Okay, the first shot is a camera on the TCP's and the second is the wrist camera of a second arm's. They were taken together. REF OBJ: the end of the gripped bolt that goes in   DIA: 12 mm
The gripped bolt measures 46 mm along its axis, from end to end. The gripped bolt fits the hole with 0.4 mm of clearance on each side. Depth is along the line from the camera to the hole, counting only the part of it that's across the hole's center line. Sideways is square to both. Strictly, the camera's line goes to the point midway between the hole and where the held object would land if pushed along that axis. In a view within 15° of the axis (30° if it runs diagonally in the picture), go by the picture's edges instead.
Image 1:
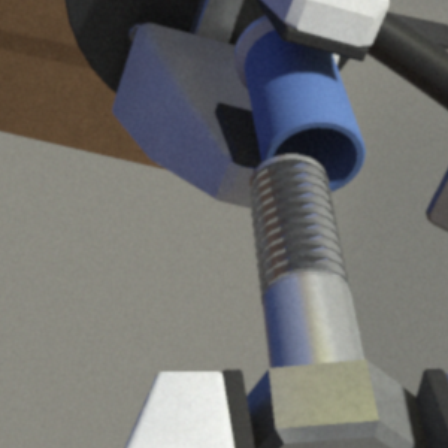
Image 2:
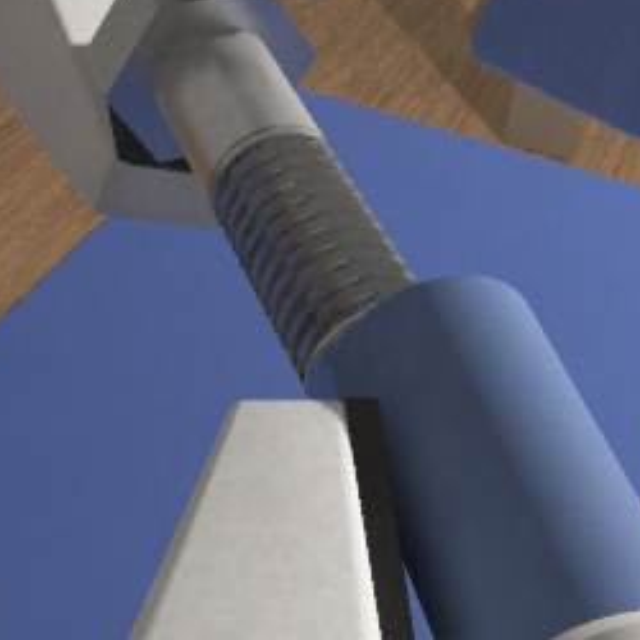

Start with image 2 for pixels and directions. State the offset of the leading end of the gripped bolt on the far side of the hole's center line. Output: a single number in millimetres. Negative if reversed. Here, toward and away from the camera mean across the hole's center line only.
2.1
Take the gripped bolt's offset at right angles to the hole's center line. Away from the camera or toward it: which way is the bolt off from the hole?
away
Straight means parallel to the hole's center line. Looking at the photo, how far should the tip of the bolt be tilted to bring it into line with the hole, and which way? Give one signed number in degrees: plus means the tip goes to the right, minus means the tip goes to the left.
-5.3°
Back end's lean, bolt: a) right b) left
b
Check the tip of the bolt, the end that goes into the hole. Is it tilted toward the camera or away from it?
Away from it
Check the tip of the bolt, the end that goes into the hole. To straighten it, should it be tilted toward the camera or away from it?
Toward the camera
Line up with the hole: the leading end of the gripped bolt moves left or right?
right
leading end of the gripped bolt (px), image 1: (287, 179)
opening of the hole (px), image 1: (314, 160)
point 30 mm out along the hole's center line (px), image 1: (355, 313)
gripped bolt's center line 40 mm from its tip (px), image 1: (326, 426)
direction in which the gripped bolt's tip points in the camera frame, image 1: [0.04, -0.69, 0.72]
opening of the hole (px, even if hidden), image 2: (431, 348)
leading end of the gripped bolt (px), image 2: (377, 363)
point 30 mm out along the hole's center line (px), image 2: (312, 101)
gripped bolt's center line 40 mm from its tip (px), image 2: (203, 60)
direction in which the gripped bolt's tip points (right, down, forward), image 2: [0.31, 0.54, -0.78]
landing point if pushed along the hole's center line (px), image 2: (388, 387)
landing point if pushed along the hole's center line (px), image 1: (284, 169)
